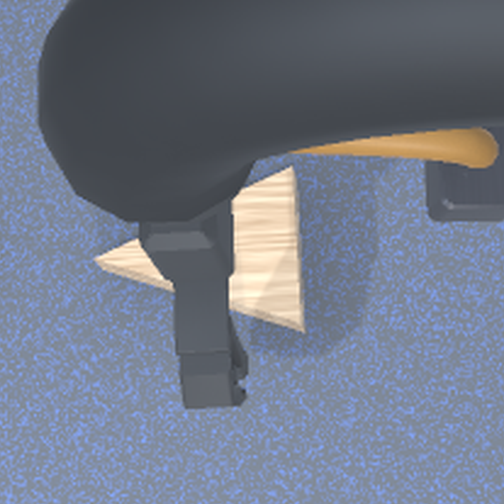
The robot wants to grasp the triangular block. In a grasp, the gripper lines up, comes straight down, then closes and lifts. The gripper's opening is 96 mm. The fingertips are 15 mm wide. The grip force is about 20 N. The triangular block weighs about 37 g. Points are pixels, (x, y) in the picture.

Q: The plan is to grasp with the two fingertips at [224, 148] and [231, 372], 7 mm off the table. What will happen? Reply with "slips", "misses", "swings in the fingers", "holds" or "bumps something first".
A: holds
